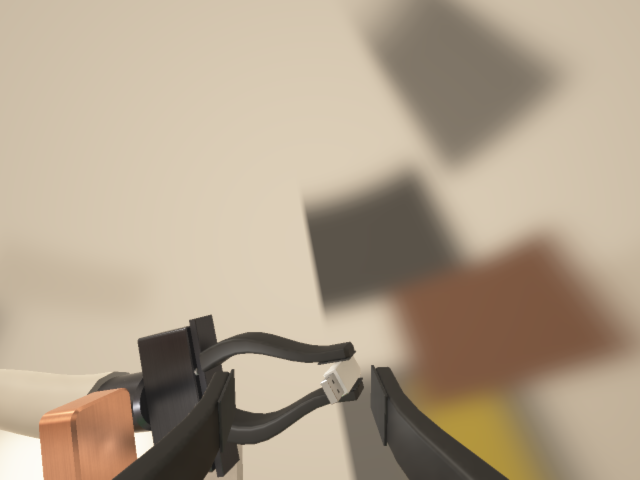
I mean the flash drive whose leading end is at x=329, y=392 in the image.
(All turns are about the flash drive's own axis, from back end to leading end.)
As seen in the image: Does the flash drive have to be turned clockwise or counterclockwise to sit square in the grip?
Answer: Clockwise
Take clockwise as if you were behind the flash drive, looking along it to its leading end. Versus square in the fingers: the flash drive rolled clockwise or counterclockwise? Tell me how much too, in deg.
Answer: Clockwise, 18°
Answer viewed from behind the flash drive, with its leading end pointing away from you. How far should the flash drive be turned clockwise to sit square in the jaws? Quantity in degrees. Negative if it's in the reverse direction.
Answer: -18
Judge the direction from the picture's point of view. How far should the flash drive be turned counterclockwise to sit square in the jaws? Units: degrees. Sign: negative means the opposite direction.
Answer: -18
